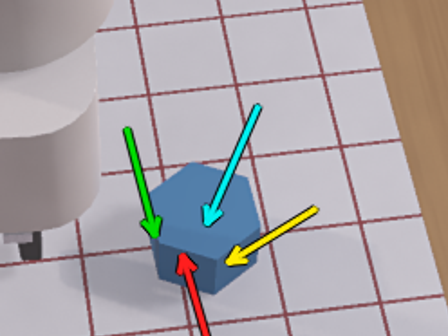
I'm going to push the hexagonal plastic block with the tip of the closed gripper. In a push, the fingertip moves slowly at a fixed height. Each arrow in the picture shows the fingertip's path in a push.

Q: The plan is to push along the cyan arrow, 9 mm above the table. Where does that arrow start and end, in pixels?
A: From (257, 107) to (207, 223)

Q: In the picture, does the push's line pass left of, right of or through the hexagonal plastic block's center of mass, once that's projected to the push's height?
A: Through it

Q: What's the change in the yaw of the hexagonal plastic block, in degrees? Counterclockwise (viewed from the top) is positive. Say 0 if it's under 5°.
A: 0
